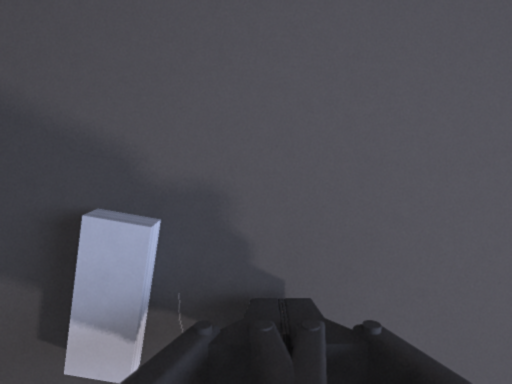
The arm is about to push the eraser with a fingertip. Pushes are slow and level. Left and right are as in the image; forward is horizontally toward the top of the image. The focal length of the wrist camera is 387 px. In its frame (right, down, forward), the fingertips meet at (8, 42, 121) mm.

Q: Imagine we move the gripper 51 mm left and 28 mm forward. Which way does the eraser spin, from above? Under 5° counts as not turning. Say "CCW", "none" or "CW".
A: CCW
